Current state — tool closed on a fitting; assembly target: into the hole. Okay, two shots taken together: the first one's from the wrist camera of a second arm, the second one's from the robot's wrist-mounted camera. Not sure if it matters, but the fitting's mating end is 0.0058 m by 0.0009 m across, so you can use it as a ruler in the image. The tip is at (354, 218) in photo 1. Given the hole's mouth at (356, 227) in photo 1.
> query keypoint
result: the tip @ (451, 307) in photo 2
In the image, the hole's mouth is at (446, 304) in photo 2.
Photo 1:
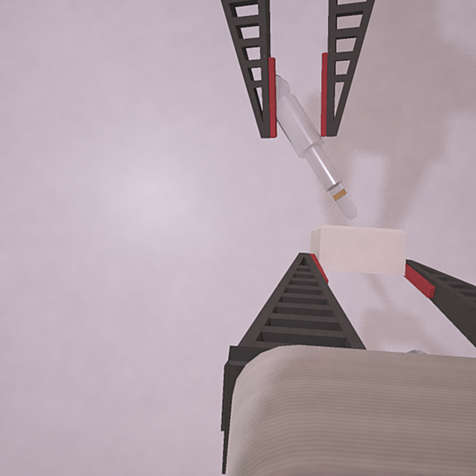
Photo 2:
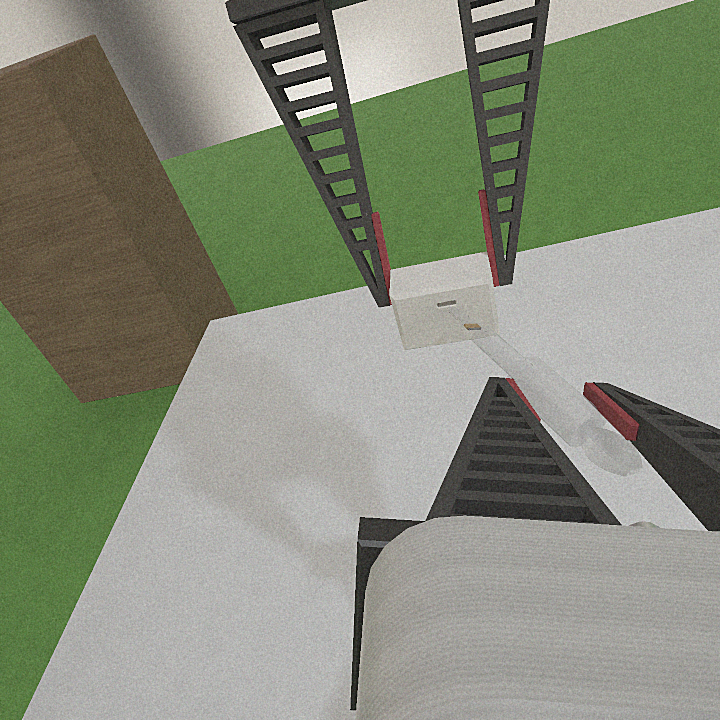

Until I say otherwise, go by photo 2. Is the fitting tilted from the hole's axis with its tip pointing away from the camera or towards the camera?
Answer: Towards

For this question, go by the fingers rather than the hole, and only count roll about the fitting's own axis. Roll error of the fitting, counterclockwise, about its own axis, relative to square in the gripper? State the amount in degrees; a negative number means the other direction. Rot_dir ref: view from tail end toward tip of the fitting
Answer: -19

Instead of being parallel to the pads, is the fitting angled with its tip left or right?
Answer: Left

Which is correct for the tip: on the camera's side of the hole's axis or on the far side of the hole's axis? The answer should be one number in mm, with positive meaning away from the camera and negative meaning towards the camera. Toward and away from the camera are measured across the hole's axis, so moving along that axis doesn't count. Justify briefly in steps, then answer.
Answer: Photo 2: tip at (451, 307), hole at (446, 304)
Photo 1: tip at (354, 218), hole at (356, 227)
Let g be the gap along the axis, d the offset away from photo 2's camera, and s the offset to the right in photo 2
s ≈ 1.4 mm
In photo 2 it looks 1.1 mm out along the axis: 0.55 g + 0.83 d - 0.01 s = 1.1
In photo 1 it looks 4.1 mm out along the axis: 1.0 g - 0.09 d + 0.02 s = 4.1
Solving: g = 4.0 mm, d = -1.3 mm
=> -1.3

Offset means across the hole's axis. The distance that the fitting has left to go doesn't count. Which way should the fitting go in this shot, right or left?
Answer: It should go left.

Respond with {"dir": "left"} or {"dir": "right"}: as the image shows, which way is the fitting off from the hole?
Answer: {"dir": "right"}

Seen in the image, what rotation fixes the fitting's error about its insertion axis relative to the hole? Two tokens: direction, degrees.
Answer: anticlockwise 33

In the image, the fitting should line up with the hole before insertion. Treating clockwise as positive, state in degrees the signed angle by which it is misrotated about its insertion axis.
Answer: +33°
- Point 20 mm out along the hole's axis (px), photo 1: (358, 181)
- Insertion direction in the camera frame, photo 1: [-0.07, 1.00, -0.05]
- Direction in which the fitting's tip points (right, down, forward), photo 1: [0.45, 0.86, -0.24]
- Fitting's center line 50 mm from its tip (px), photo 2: (556, 402)
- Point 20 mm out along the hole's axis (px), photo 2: (449, 339)
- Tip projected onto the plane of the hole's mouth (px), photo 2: (450, 300)
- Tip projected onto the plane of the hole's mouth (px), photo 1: (353, 227)

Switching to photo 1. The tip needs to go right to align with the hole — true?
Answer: Yes

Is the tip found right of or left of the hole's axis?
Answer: Left

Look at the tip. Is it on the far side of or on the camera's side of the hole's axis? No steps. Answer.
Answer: Camera's side

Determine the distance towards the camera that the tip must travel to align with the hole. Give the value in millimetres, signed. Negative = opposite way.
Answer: -1.5
